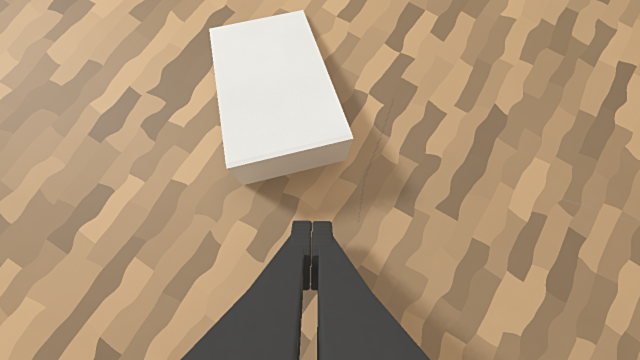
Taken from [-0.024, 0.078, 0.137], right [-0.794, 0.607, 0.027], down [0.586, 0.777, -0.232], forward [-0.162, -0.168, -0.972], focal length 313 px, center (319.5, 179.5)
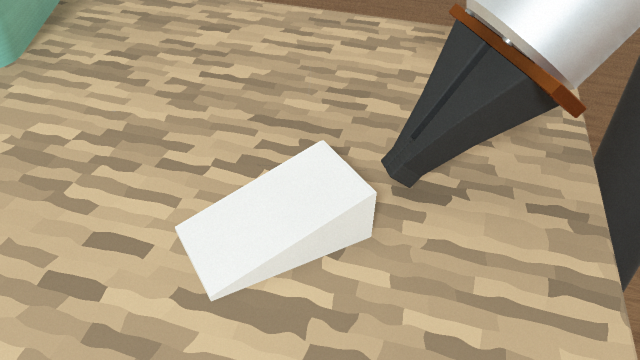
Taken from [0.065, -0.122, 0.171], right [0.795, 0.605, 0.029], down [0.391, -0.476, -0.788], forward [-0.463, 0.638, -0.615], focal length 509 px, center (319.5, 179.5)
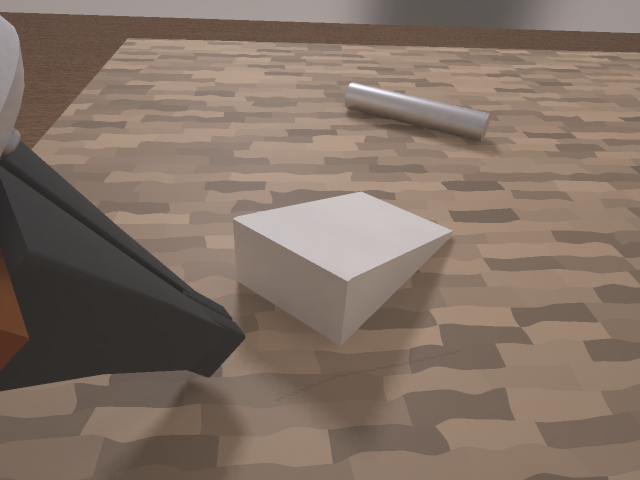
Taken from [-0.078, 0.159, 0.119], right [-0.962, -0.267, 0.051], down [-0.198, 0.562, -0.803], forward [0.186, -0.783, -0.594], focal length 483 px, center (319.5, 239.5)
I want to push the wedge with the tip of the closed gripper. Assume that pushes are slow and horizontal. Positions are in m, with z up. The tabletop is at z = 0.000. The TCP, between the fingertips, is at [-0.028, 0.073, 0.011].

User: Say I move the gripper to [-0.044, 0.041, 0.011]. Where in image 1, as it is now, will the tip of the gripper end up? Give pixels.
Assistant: [294, 152]

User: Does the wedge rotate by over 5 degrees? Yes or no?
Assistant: No

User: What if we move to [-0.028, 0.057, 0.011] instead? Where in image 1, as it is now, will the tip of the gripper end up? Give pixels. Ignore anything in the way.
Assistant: [287, 204]

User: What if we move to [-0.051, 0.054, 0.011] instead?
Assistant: [328, 167]
